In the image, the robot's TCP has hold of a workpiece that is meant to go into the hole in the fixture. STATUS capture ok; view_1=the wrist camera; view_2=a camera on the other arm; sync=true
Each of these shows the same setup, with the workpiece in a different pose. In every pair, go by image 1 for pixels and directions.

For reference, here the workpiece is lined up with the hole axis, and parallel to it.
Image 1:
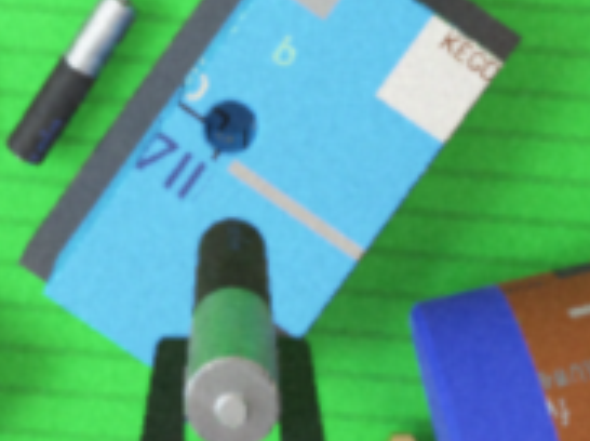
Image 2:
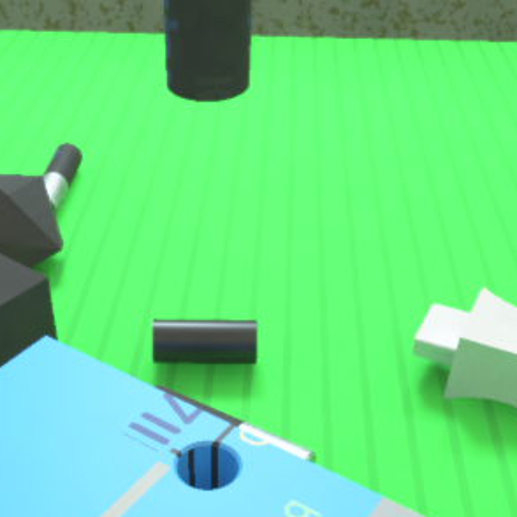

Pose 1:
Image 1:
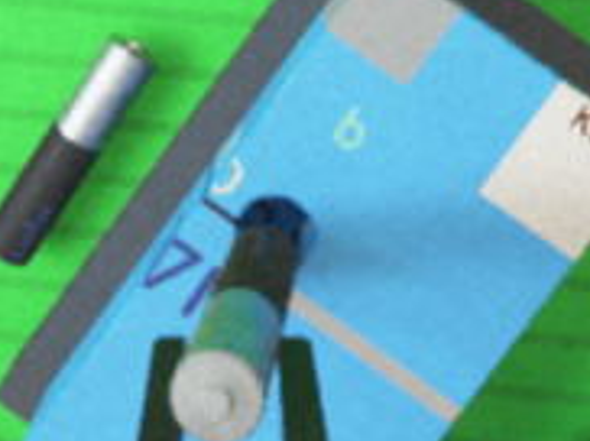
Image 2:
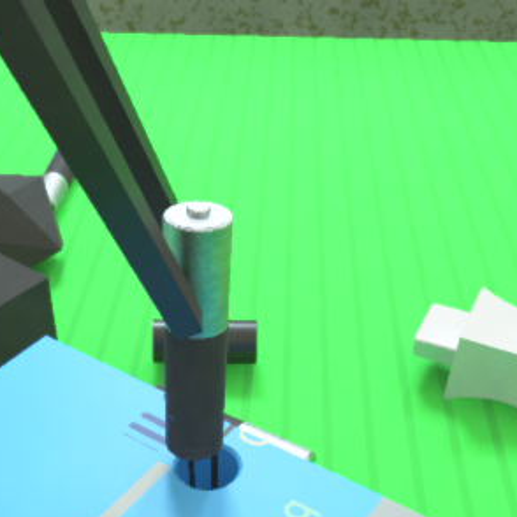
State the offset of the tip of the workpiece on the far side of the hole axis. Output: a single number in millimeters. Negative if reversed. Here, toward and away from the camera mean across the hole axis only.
2.5
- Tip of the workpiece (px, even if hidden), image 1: (263, 259)
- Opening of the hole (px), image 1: (275, 234)
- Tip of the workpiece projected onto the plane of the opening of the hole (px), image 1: (264, 249)

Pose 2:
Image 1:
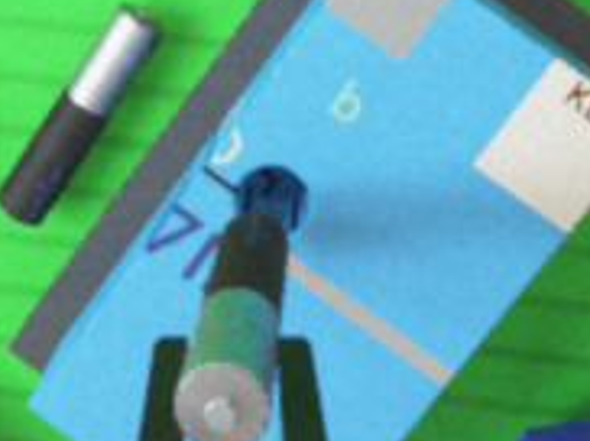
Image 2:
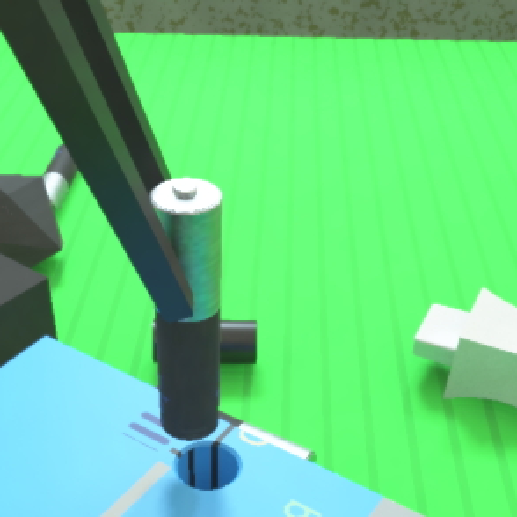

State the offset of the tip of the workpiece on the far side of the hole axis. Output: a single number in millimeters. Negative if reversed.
3.5
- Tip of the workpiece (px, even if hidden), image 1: (254, 244)
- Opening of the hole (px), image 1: (273, 202)
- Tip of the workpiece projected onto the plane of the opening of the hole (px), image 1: (258, 222)

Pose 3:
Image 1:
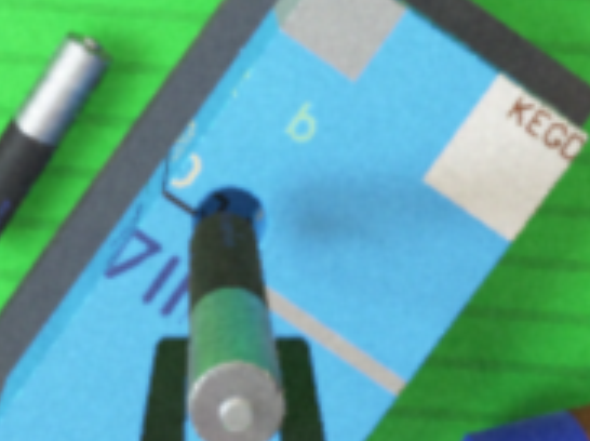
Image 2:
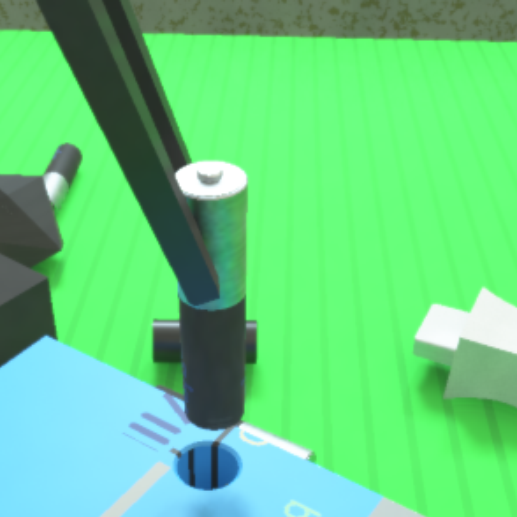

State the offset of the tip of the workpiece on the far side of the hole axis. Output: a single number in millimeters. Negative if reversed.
-1.3
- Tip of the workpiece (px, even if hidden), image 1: (223, 245)
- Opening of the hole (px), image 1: (231, 223)
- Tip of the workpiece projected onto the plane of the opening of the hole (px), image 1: (223, 216)
